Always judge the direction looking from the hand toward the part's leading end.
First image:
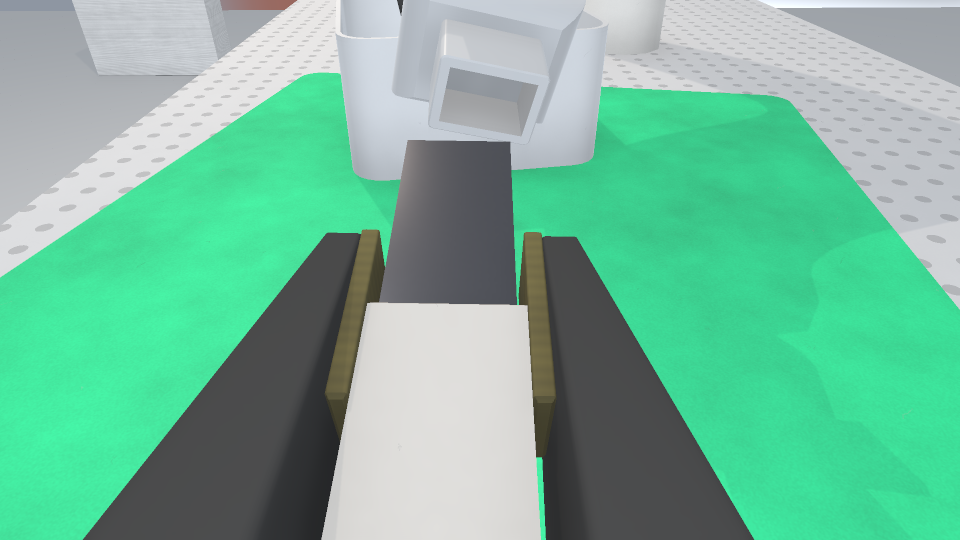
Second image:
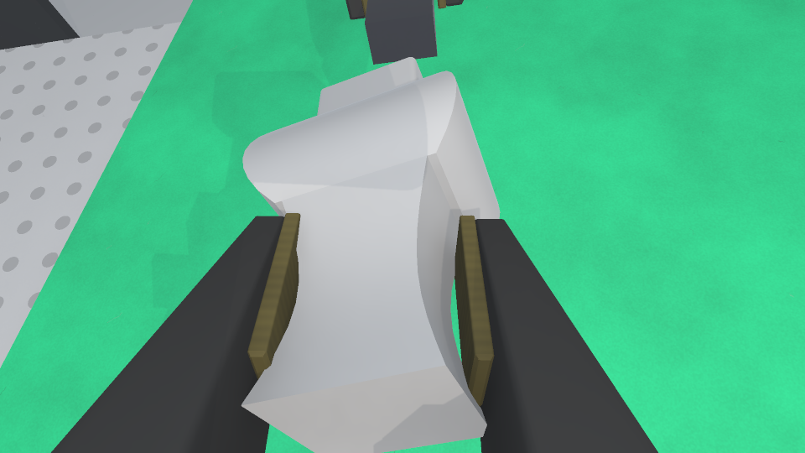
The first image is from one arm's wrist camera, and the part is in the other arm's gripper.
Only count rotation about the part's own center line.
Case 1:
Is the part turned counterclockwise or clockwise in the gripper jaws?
Counterclockwise

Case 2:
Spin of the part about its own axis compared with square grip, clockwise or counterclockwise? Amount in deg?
21° counterclockwise
